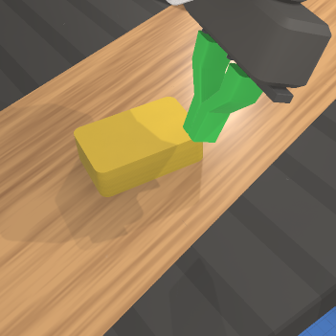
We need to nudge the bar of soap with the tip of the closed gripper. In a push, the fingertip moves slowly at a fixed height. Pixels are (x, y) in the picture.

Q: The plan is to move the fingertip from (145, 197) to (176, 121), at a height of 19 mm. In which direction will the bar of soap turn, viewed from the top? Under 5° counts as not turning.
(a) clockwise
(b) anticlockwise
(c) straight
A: b
